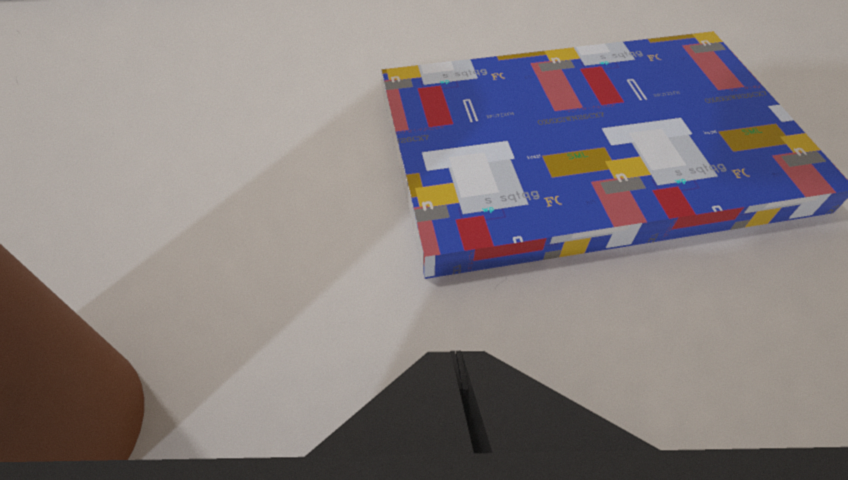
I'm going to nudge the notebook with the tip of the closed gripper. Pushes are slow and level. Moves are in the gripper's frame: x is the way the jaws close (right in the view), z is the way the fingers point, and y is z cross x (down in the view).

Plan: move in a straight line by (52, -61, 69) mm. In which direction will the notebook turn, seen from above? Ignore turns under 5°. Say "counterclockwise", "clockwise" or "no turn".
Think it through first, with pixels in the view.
The push goes from (455, 367) to (579, 136).
In the view, it goes mostly up.
The center of mass is at (591, 136).
The push's line passes left of the center of mass.
Pushing up, left of the center of mass, turns it clockwise.
Answer: clockwise

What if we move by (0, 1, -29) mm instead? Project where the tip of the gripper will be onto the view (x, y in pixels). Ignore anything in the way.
(464, 427)

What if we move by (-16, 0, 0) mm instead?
(398, 368)
